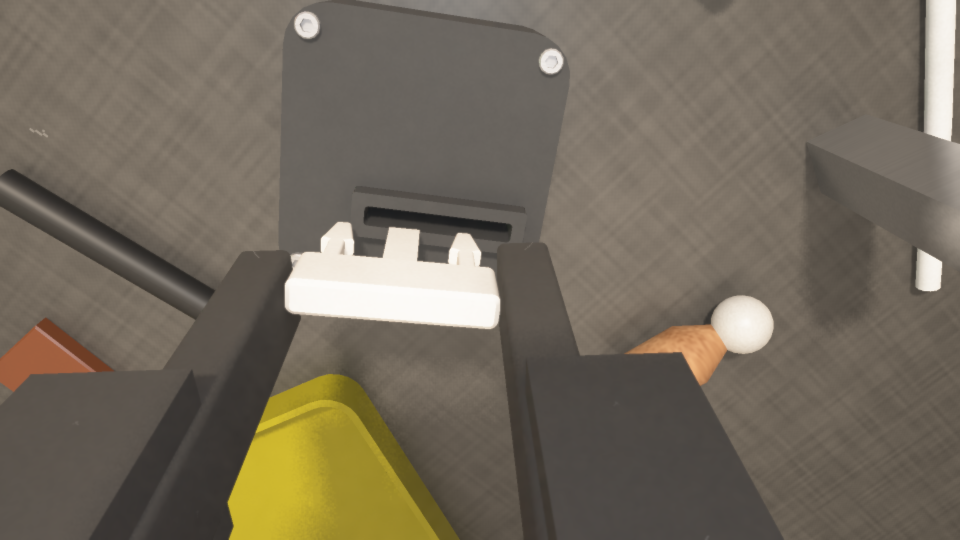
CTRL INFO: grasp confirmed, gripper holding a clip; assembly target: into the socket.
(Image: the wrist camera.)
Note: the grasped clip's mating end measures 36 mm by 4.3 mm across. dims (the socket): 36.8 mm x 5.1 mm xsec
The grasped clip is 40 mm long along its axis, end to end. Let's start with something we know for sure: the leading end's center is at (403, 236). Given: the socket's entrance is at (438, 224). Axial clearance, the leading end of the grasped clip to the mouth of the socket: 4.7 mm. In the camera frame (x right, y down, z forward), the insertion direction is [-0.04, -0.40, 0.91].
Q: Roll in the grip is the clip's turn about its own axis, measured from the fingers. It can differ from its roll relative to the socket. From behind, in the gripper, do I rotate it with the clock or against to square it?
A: against
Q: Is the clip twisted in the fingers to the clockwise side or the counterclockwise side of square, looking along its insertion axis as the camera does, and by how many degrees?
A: the clockwise side, 7.9 degrees
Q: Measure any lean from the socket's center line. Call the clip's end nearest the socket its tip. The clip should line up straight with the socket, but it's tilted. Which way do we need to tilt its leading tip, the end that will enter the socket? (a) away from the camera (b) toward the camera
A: b
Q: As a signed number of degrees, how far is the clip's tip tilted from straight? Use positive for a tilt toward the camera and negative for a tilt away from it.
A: -1.9°
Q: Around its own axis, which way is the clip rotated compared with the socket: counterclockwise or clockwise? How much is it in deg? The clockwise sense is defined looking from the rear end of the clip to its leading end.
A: 1.4° counterclockwise
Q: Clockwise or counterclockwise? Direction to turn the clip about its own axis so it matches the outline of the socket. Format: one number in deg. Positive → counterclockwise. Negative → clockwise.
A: -1.4
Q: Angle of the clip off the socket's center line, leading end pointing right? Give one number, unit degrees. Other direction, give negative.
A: -0.9
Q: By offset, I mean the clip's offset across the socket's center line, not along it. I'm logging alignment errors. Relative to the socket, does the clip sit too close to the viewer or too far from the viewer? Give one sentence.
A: It sits too far from the viewer.
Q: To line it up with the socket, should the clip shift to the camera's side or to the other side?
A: the camera's side
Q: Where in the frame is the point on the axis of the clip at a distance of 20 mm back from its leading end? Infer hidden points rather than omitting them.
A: (399, 266)
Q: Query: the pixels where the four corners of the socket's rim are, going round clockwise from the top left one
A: (364, 205), (512, 224), (509, 242), (363, 225)
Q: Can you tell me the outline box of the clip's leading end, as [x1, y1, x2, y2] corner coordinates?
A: [335, 221, 471, 250]
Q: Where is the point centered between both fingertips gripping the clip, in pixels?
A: (397, 280)
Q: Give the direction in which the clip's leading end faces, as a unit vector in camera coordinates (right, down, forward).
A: [-0.06, -0.38, 0.92]
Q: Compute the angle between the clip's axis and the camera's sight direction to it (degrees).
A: 19.3
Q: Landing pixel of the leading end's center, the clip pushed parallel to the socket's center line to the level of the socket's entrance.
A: (405, 229)
